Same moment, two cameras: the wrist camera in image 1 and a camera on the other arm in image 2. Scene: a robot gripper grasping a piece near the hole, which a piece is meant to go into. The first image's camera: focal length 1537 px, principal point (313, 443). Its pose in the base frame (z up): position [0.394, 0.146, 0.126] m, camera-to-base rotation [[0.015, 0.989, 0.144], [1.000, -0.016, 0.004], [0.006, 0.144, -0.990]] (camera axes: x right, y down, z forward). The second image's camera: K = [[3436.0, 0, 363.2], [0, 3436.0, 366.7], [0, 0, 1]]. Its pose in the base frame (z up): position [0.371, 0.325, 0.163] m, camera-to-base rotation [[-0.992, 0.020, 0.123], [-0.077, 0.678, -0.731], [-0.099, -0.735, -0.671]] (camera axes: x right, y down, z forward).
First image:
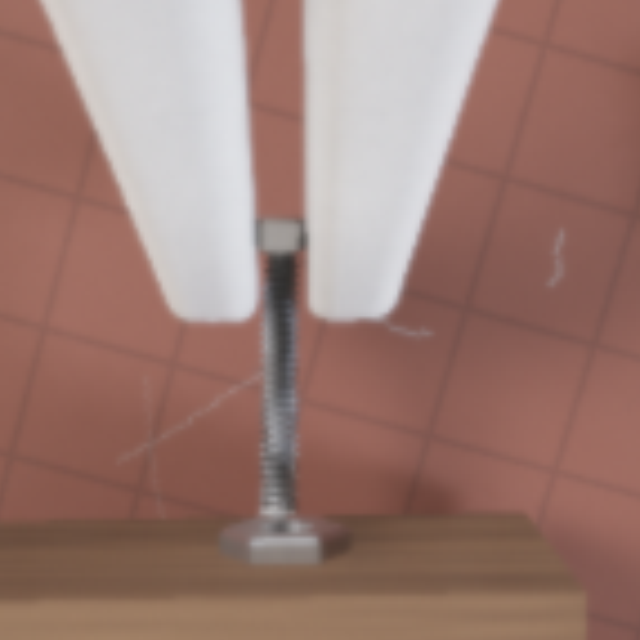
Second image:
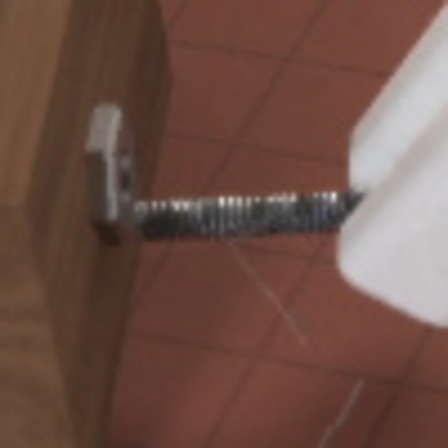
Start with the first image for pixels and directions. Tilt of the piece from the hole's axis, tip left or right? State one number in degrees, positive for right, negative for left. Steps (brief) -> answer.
Tip at (278, 512)
20 mm back along its center line: (280, 247)
If it were straight, that would be at (273, 247)
The difference has a component of 6.7 px right
At about 13.53 px/mm, that's 6.7 / 13.53 = 0.5 mm
Its back end leans asin(0.5 / 20) = 1° that way, so its tip points left
=> -1
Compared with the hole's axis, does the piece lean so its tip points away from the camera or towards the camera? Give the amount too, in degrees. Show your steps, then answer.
If it were straight, the piece would be seen about 79° from end-on
It's seen about 76° from end-on
Its back end leans 79 - 76 = 3° towards the camera, so its tip points away from the camera
=> away, 3°
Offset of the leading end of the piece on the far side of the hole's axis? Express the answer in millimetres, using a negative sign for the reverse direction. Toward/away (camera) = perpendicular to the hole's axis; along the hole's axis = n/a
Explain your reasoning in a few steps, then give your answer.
The first image: tip at (278, 512), hole at (285, 527)
The second image: tip at (139, 222), hole at (125, 175)
Let g be the gap along the axis, d the offset away from the first image's camera, and s the offset to the right in the first image
s ≈ -0.5 mm
In the first image it looks 1.2 mm out along the axis: 0.98 g + 0.2 d = 1.2
In the second image it looks 3.3 mm across the axis (down is positive): 0.76 d + 0.65 s = 3.3
Solving: g = 0.3 mm, d = 4.8 mm
=> 4.8
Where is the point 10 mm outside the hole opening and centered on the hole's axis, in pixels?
(282, 391)
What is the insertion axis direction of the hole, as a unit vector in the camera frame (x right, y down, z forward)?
[0.02, 0.99, 0.14]
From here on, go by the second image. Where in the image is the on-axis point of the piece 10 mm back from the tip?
(279, 215)
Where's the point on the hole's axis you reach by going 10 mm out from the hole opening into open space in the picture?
(268, 171)
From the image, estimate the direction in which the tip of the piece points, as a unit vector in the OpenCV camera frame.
[-0.98, 0.04, 0.18]
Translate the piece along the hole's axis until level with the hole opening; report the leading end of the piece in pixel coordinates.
(136, 222)
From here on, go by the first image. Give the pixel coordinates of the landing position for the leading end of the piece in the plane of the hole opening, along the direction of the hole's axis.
(278, 515)
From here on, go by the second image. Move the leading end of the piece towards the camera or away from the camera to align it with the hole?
towards
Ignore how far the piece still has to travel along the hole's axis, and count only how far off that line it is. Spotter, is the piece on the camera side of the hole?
No
